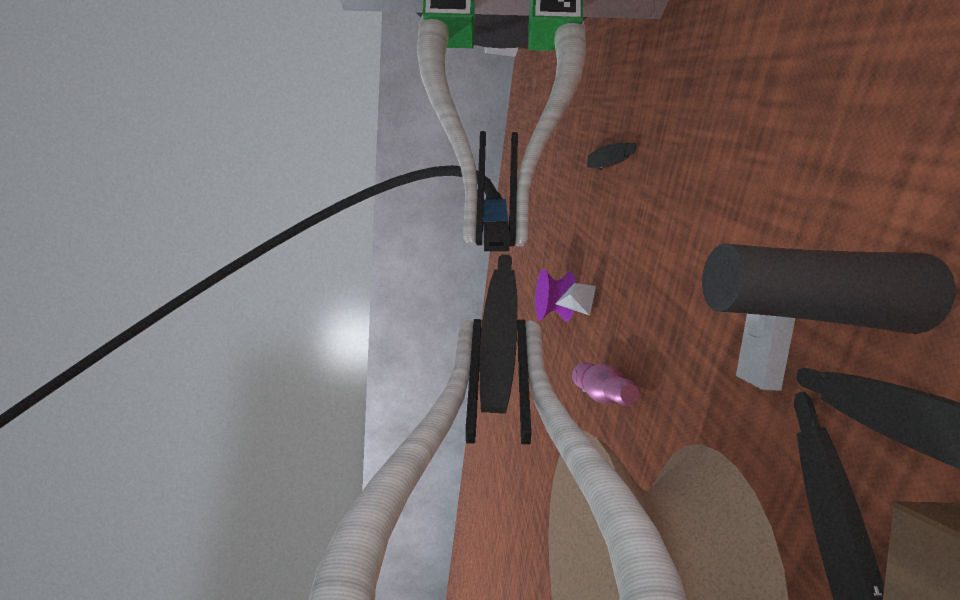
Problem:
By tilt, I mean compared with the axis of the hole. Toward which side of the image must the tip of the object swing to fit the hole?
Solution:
Left
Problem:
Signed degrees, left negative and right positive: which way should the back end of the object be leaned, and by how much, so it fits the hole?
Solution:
+5.8°
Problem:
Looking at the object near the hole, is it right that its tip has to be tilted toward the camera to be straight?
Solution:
No
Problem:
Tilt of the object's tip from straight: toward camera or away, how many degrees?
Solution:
Toward, 2.6°
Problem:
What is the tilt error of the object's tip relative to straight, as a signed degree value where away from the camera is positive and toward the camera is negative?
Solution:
-2.6°
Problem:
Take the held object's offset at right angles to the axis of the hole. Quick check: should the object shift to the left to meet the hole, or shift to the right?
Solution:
It should shift to the left.
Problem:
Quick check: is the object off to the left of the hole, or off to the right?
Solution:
It's off to the right.
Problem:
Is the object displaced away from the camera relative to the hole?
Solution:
Yes
